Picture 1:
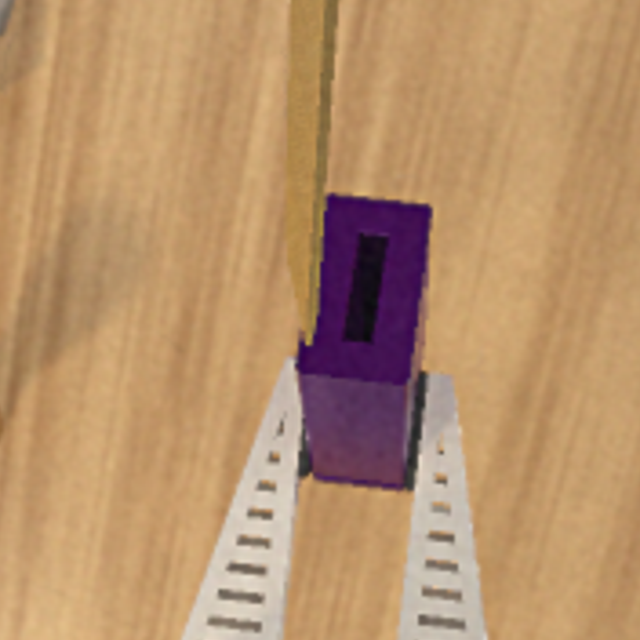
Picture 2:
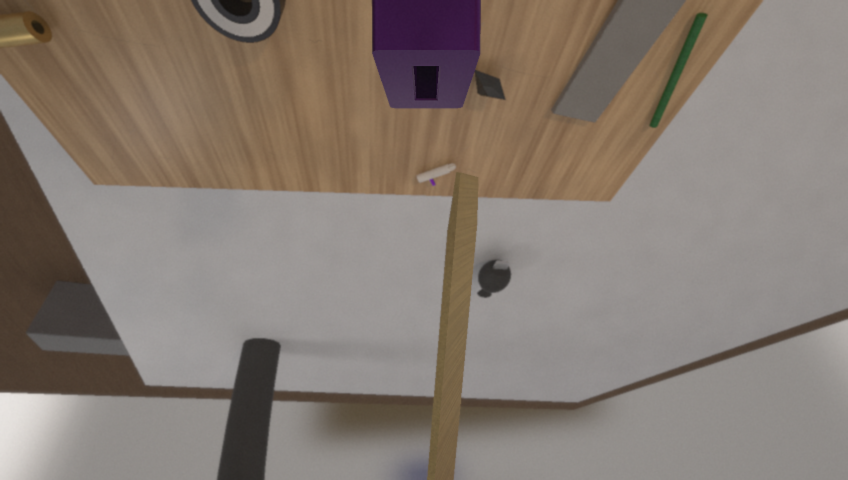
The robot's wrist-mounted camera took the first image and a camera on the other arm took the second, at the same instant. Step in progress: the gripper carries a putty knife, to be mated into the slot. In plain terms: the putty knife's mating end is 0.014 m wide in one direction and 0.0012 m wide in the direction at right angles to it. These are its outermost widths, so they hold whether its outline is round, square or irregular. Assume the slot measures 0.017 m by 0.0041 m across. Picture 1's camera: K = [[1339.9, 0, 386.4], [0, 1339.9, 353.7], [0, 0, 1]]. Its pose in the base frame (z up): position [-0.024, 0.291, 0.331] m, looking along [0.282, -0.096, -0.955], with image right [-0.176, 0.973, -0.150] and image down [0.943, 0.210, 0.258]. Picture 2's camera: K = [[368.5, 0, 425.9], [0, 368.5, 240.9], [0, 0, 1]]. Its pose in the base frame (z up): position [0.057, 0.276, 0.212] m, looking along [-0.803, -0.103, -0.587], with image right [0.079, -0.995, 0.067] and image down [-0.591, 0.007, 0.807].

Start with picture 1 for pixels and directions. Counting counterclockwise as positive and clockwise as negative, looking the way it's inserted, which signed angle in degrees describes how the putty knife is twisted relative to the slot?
19.9°

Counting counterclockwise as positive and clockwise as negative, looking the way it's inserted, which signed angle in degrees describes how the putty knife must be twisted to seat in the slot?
-19.9°

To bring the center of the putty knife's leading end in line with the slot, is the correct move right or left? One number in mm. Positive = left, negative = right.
-8.9

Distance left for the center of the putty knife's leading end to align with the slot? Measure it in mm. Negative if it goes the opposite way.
-8.9

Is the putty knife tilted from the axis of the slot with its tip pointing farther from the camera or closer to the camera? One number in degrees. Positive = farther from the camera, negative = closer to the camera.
-3.1

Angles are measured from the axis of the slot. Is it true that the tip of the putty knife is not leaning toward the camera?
No

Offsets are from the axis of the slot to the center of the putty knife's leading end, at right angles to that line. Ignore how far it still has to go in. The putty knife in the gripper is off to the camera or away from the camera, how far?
To the camera, 10.7 mm.

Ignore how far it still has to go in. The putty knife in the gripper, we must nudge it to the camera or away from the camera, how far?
Away from the camera, 10.7 mm.

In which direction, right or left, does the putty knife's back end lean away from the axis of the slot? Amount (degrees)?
4.9° right
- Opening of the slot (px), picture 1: [365, 286]
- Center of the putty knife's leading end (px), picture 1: [299, 303]
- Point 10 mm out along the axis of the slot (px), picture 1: [364, 251]
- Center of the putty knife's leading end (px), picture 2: [468, 174]
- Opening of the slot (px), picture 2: [426, 85]
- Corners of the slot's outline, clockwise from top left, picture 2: [413, 66], [439, 66], [436, 99], [416, 99]
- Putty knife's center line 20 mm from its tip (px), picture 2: [457, 301]
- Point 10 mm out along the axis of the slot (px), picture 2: [426, 141]
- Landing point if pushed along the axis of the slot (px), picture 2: [469, 56]
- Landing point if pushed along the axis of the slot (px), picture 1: [306, 360]
